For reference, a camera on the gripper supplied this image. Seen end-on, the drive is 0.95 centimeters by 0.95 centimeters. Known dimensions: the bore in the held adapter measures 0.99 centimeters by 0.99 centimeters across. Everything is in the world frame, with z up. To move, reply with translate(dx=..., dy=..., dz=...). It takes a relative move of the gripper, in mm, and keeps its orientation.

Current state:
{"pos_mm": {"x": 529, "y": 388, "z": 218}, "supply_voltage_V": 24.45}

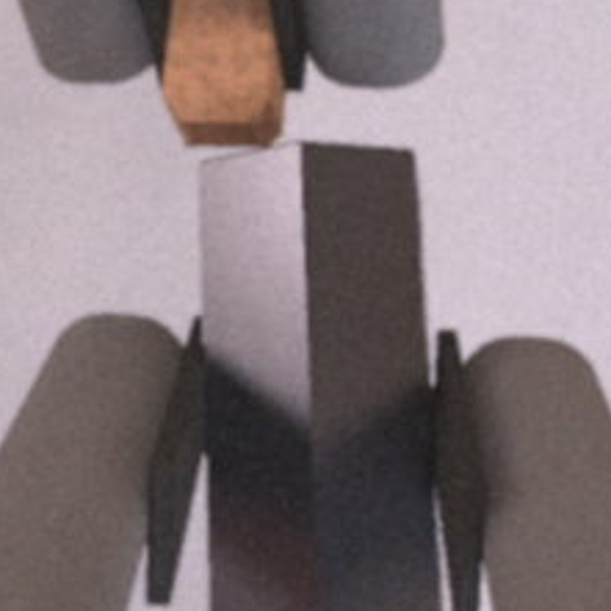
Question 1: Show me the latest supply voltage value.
24.45 V
